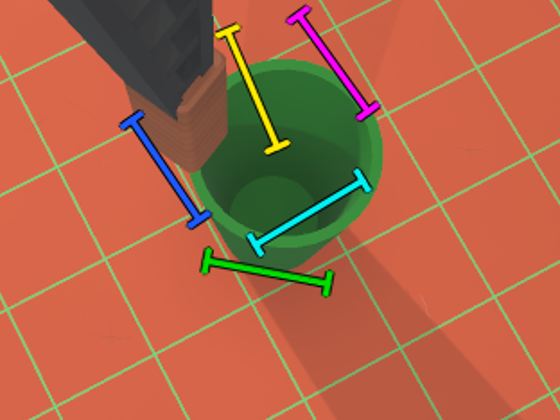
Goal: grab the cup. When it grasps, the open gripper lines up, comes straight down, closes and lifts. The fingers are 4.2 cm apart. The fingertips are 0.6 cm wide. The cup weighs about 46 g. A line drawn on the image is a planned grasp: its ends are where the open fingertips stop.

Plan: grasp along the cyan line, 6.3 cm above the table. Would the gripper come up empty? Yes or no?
Yes
